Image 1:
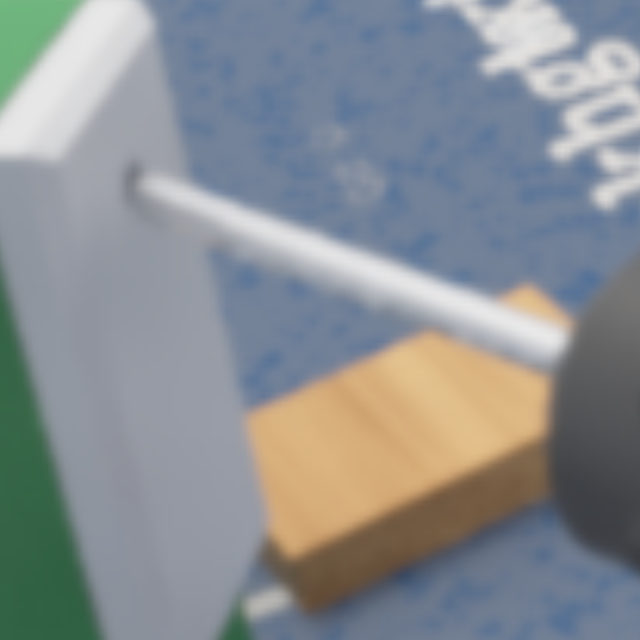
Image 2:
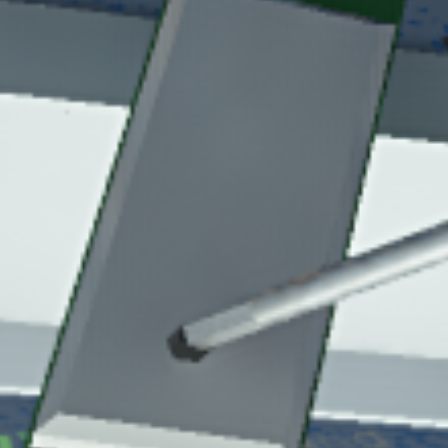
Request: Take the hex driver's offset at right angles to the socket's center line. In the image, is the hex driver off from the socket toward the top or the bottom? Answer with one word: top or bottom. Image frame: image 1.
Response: bottom

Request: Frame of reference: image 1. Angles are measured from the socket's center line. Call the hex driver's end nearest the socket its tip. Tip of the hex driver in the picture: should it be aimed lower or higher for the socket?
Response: lower

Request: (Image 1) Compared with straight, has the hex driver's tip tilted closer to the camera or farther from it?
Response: Farther from the camera.

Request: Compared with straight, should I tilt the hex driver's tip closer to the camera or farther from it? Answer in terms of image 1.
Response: Closer to the camera.
